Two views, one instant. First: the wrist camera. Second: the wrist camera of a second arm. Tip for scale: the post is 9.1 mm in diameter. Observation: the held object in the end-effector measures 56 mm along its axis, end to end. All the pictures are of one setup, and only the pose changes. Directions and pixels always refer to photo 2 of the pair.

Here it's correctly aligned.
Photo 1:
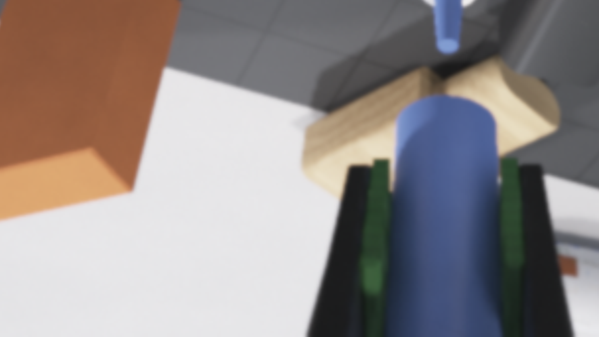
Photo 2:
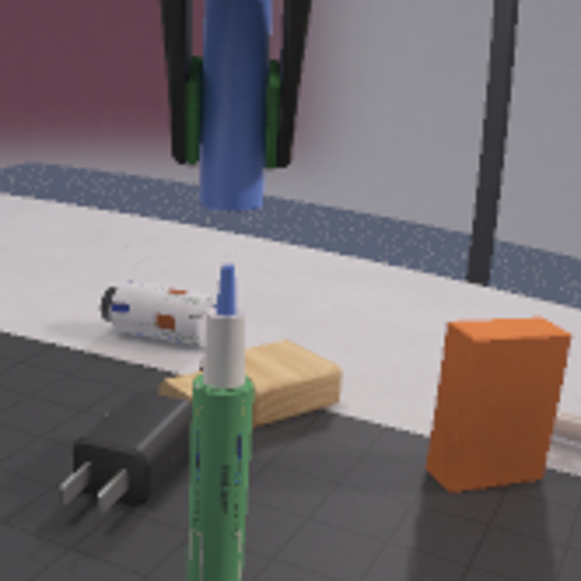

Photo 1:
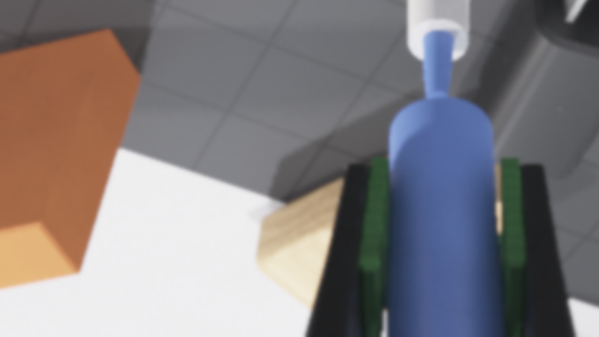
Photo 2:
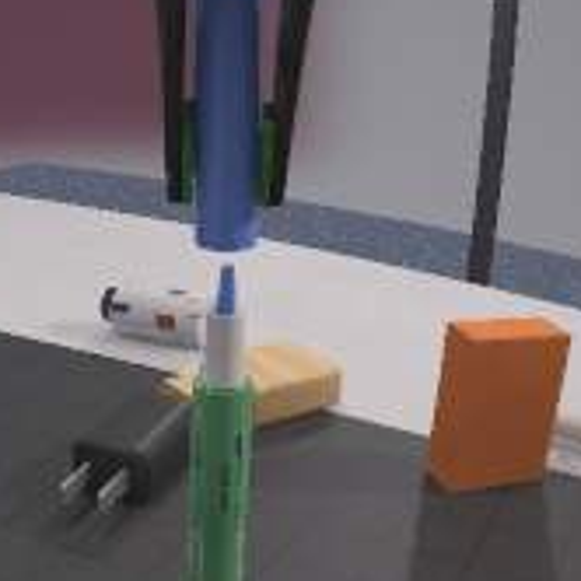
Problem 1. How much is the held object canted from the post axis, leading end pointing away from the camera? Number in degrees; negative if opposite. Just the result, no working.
+1

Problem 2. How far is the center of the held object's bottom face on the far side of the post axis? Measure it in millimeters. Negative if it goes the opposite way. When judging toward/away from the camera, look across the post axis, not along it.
+1.7

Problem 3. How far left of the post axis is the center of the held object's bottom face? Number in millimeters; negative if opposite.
+0.6

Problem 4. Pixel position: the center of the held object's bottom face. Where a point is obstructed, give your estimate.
(226, 243)

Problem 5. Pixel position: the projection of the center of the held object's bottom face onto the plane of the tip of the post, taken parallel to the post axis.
(225, 263)

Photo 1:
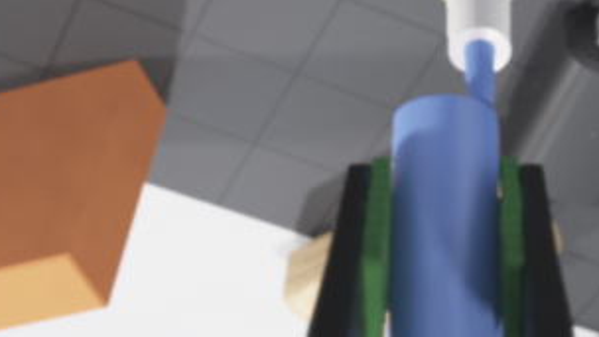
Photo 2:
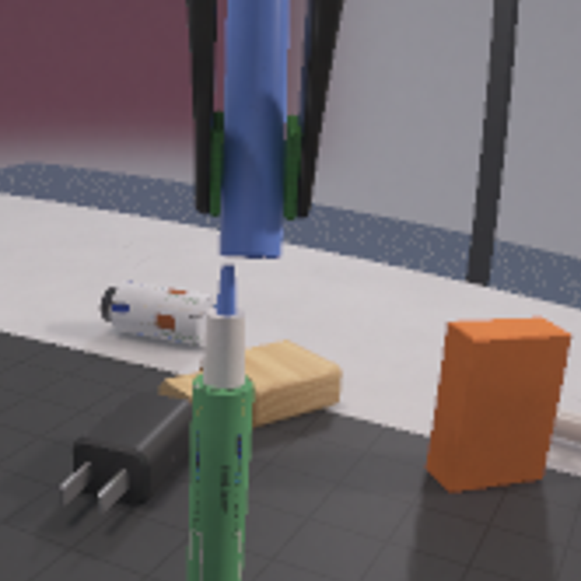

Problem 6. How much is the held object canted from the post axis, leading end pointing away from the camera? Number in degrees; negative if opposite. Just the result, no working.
-18

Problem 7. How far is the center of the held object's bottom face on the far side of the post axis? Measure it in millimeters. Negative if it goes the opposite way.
-0.1

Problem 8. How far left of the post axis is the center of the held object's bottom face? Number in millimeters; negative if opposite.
-4.4

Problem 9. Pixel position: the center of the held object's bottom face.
(250, 257)

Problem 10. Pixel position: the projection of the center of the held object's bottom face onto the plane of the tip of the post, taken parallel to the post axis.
(249, 266)

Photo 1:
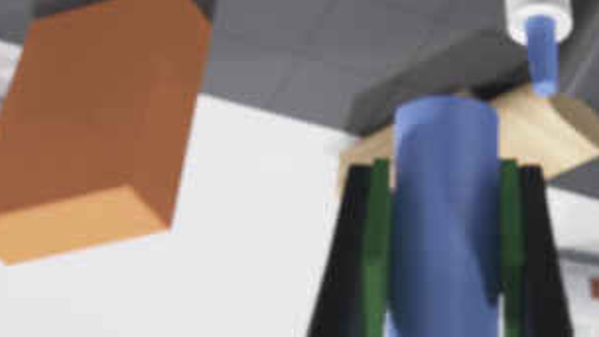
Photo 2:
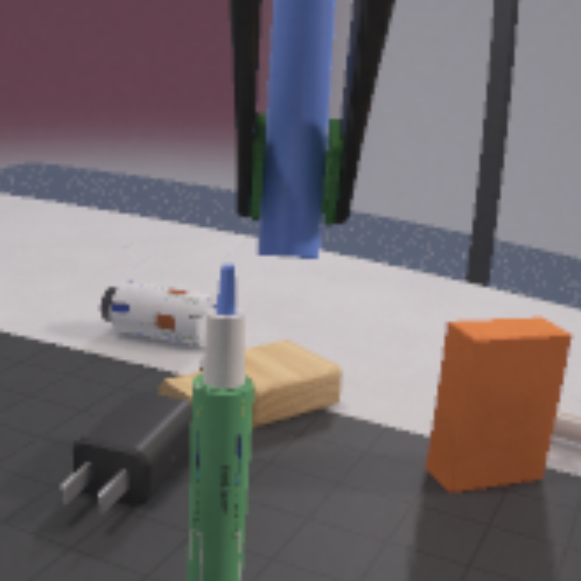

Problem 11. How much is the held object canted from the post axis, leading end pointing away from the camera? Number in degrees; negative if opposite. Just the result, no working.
-15

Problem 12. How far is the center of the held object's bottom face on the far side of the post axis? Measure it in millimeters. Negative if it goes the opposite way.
+2.8

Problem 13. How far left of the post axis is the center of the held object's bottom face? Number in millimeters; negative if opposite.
-12.2

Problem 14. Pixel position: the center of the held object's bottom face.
(287, 257)

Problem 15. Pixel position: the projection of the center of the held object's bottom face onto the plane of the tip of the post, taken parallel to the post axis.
(287, 265)

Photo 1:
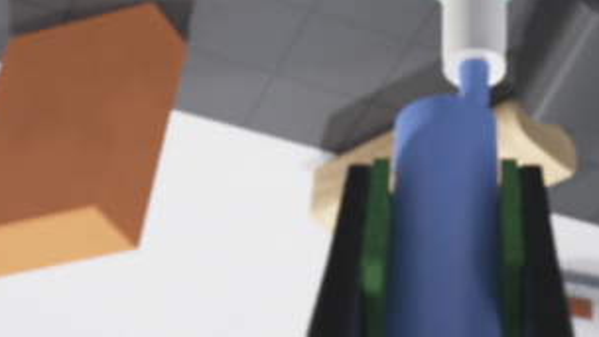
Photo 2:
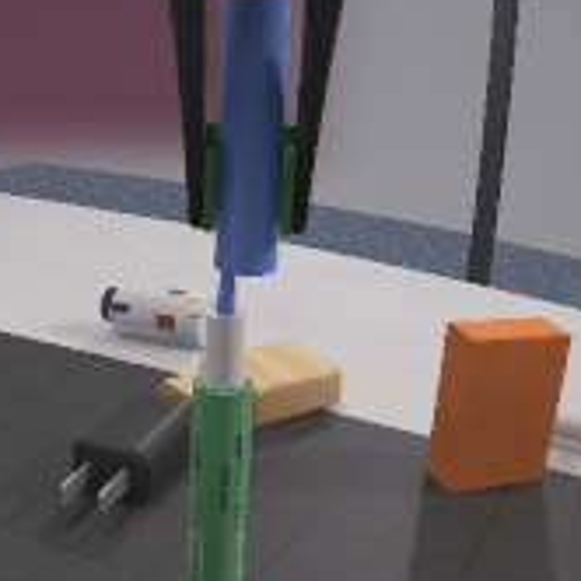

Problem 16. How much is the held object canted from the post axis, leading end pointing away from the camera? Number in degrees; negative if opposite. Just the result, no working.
0

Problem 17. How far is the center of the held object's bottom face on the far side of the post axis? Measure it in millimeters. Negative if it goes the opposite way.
-1.9

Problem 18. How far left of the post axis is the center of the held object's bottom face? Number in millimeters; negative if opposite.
-3.5

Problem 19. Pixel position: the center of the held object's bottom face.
(245, 267)

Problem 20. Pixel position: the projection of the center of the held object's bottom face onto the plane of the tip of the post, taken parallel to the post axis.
(245, 268)

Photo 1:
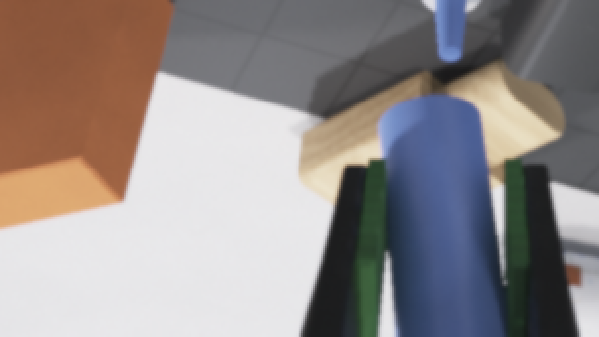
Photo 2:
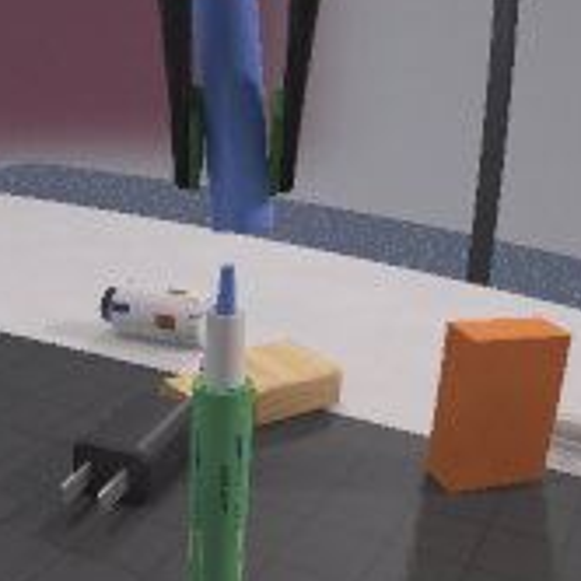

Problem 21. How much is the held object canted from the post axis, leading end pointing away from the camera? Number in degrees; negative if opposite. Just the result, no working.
-7

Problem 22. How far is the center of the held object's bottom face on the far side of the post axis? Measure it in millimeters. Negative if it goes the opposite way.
+4.5

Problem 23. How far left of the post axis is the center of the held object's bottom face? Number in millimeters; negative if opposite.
-2.6

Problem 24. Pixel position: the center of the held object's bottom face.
(242, 228)

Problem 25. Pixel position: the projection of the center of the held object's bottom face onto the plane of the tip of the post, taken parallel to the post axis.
(241, 260)
